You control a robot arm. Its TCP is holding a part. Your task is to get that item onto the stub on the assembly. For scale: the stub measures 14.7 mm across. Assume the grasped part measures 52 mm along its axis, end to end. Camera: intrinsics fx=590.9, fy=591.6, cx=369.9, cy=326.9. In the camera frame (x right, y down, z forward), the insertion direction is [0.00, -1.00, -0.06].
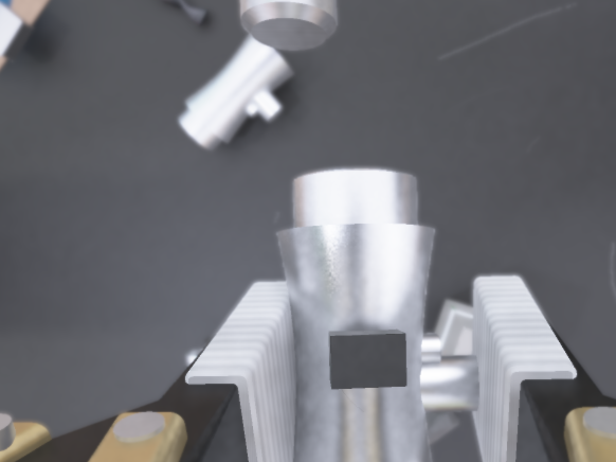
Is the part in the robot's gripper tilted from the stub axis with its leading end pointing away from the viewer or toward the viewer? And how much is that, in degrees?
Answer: toward, 1 degree
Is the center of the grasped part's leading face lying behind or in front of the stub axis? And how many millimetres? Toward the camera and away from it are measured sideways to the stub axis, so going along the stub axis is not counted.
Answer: 0 mm
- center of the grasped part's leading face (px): (354, 180)
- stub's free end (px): (289, 35)
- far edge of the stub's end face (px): (291, 50)
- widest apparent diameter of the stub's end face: 76 px
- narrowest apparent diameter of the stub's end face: 33 px
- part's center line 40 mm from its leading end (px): (361, 429)
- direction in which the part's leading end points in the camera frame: [-0.02, -1.00, -0.07]
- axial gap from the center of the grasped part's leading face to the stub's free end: 22 mm
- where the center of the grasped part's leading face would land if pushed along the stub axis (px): (353, 38)
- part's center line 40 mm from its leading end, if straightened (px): (356, 430)
